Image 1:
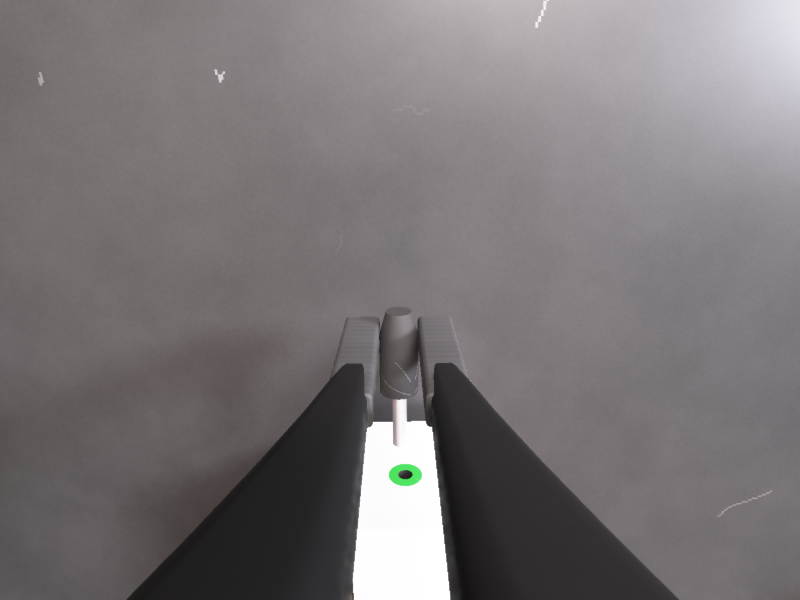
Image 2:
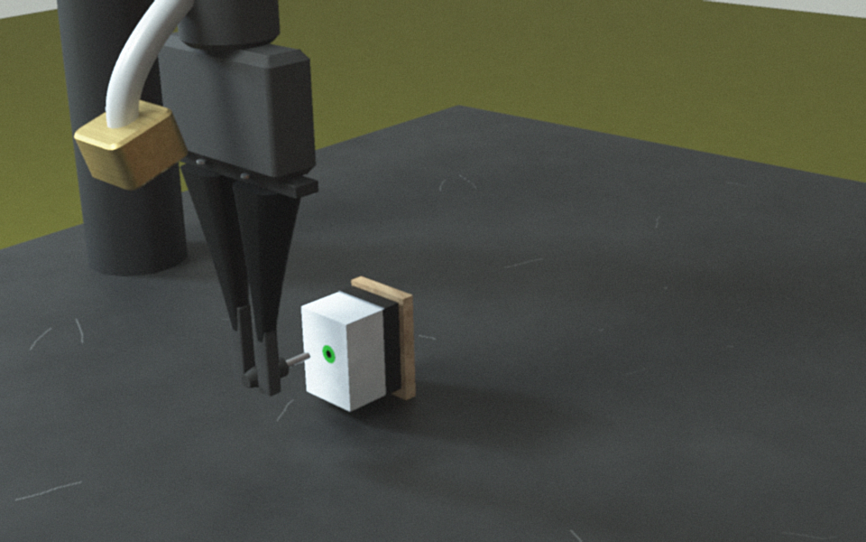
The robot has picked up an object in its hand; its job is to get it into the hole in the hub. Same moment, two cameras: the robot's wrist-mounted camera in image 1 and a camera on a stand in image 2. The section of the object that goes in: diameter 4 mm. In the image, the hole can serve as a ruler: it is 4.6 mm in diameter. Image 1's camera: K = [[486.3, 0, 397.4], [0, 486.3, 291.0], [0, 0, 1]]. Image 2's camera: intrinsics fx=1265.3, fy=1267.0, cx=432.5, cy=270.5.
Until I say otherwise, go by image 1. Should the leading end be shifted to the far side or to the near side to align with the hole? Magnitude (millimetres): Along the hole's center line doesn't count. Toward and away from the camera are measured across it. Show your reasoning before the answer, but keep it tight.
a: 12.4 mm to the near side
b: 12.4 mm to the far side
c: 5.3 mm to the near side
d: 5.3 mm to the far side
Image 1: leading end at (399, 444), hole at (405, 474)
Image 2: leading end at (309, 355), hole at (328, 354)
Let g be the gap along the axis, d the offset away from image 1's camera, and s the offset to the right in image 1
s ≈ -1.7 mm
In image 1 it looks 8.2 mm out along the axis: 0.78 g + 0.63 d = 8.2
In image 2 it looks -3.6 mm across the axis (down is positive): 0.85 d - 0.53 s = -3.6
Solving: g = 14.8 mm, d = -5.3 mm
So: d
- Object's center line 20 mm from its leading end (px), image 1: (399, 383)
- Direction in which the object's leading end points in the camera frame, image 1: [0.01, 0.95, 0.31]
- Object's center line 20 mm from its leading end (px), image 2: (279, 367)
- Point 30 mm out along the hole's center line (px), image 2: (285, 372)
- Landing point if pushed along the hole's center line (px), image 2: (330, 346)
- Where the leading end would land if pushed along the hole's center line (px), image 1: (399, 486)
